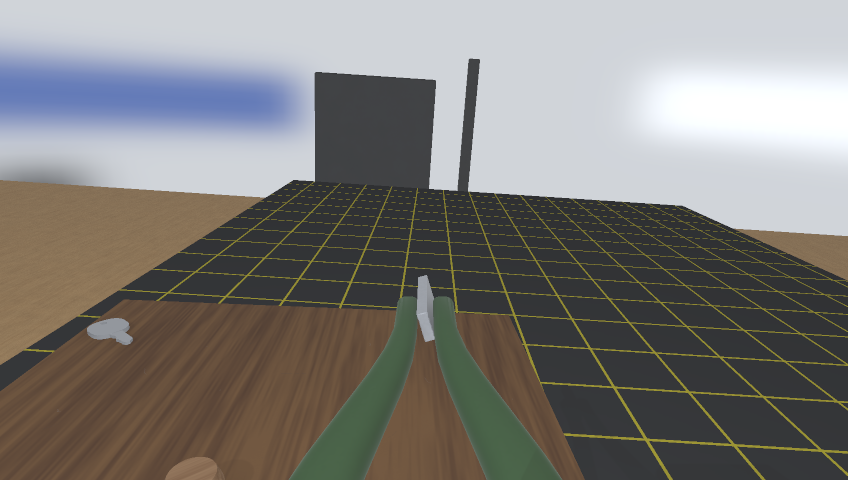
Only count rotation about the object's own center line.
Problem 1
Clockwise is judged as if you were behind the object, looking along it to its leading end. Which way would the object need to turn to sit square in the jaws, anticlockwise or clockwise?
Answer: Clockwise
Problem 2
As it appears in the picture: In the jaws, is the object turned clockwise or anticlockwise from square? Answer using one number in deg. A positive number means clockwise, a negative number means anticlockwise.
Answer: -16
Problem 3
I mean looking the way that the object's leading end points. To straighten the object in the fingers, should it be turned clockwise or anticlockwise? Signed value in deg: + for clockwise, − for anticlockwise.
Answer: 16
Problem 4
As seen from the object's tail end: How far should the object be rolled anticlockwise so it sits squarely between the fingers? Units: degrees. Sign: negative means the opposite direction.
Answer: -16
